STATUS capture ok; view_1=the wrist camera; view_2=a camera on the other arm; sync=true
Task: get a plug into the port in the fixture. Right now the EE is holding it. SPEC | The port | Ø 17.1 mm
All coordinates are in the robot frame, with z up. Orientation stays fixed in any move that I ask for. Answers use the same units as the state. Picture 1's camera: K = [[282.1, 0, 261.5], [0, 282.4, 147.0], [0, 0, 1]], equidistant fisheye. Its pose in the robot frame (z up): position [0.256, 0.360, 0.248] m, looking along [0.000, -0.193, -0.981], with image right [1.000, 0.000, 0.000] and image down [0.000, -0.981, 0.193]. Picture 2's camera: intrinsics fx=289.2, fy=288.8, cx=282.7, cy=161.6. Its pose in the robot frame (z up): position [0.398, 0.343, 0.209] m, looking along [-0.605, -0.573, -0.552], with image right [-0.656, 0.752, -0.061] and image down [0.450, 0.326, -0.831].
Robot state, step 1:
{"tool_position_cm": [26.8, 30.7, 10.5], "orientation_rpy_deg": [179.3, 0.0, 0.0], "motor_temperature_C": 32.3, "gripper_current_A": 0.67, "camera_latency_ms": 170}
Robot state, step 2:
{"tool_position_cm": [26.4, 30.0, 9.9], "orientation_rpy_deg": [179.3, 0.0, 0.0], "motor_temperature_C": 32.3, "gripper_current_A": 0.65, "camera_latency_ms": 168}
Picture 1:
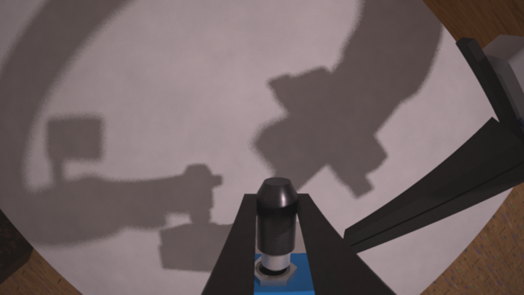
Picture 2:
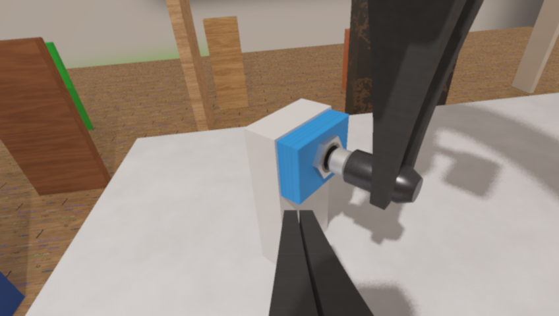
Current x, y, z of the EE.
[26.4, 30.0, 9.9]

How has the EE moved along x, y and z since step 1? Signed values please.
[-0.4, -0.7, -0.6]
